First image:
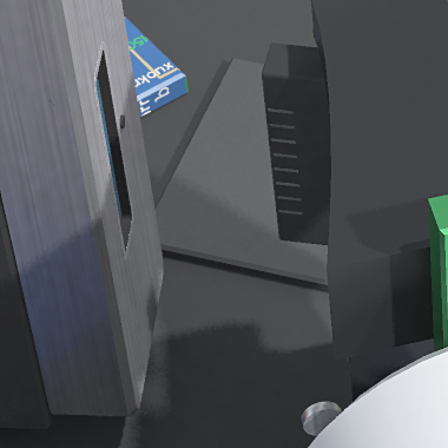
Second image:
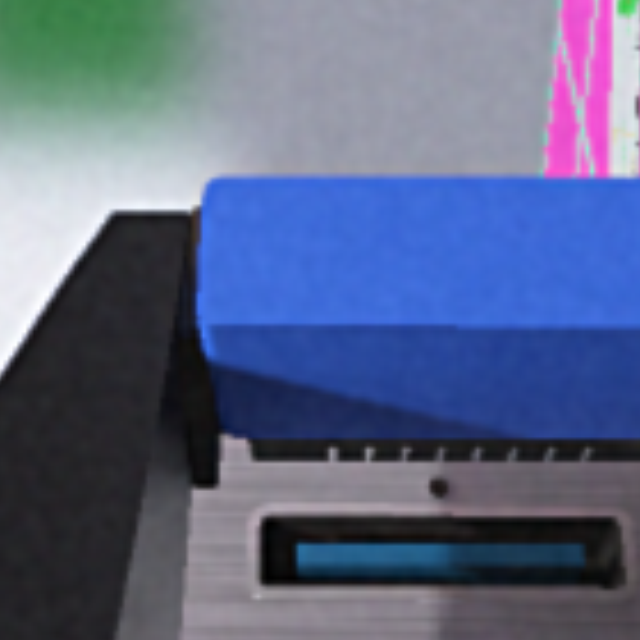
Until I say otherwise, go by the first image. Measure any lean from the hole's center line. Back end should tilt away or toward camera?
away

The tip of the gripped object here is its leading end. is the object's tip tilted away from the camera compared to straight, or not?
yes

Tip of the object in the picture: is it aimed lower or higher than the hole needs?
higher

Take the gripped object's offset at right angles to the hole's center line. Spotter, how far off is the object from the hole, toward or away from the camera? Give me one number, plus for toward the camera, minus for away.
-1.9 mm

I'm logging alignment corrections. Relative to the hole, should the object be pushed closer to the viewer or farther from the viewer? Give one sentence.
It should be pushed closer to the viewer.

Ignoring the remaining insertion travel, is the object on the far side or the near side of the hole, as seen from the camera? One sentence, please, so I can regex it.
It is on the far side.

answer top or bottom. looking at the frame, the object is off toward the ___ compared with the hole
top

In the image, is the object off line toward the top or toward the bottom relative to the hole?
Toward the top

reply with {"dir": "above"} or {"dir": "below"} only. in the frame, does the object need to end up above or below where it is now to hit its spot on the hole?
{"dir": "below"}
